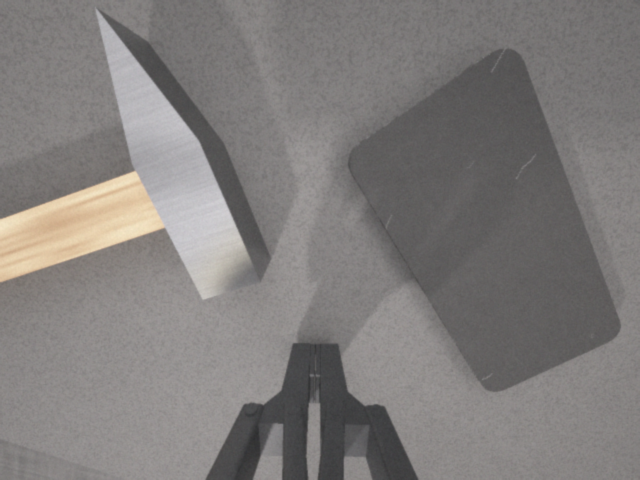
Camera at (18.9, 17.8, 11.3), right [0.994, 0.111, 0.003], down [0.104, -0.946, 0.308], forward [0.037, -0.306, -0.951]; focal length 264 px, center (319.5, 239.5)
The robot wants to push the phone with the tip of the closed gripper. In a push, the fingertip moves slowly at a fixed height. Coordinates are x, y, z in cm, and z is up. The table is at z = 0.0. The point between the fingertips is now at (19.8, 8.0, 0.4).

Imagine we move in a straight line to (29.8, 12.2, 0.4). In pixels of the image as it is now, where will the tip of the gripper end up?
(535, 303)

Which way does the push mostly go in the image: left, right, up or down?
right

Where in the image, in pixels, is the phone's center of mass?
(493, 252)

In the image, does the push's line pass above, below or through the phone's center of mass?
Below it

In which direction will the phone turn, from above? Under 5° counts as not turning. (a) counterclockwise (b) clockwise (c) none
a
